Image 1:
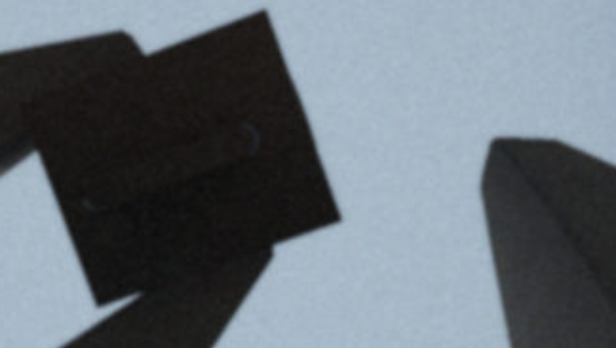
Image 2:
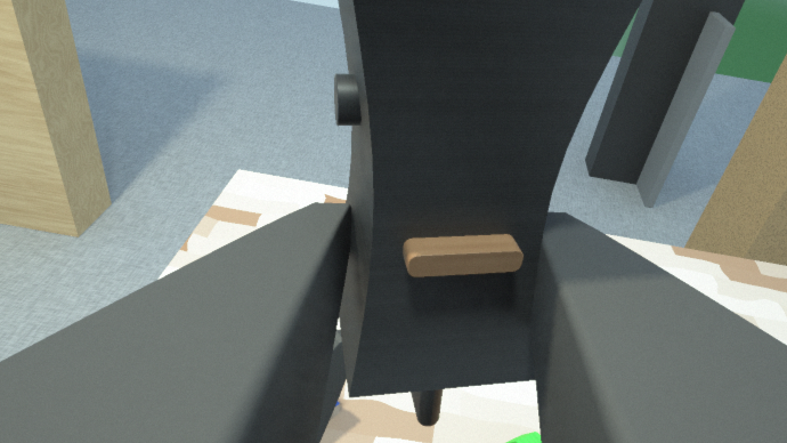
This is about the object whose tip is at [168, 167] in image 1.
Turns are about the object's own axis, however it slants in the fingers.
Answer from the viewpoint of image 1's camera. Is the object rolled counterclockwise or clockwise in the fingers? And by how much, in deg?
13.9° clockwise
